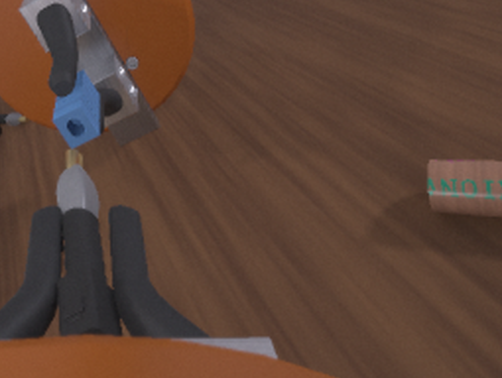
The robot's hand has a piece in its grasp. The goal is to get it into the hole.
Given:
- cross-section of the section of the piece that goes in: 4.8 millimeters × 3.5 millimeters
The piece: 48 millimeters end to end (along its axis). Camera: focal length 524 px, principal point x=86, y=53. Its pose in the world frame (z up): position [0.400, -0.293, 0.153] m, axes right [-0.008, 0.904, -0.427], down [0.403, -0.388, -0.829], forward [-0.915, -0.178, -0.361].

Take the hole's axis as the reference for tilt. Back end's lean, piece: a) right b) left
a
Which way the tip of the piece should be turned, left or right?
It should be turned to the right.
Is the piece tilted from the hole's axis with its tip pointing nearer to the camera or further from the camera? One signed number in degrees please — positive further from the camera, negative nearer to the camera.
-5
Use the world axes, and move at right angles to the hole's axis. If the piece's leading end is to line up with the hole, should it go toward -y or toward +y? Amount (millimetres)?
+y, 0.6 mm
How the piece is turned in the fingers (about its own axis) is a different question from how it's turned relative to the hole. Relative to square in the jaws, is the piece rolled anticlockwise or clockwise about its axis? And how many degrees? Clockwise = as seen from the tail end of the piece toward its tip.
anticlockwise, 31 degrees
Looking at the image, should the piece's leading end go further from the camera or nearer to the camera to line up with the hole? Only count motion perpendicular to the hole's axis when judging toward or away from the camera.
nearer
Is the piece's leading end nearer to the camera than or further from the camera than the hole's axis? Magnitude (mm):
further, 1.3 mm
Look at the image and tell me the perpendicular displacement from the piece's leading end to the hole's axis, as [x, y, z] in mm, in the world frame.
[-0.1, 0.6, 1.2]
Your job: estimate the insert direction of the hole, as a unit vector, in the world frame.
[-1.00, 0.00, -0.05]
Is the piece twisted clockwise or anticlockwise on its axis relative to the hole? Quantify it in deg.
anticlockwise, 1 degree
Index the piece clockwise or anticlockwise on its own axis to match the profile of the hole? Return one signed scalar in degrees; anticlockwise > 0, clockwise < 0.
-1
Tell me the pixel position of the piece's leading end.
x=73, y=156
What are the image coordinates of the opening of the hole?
x=75, y=128
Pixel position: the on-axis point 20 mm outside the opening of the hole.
x=71, y=174
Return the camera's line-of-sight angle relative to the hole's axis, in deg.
29 degrees
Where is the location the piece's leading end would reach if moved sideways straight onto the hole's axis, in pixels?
x=73, y=151
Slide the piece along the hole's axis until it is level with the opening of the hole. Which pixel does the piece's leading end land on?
x=75, y=132
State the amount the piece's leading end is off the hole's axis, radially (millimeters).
1.3 mm
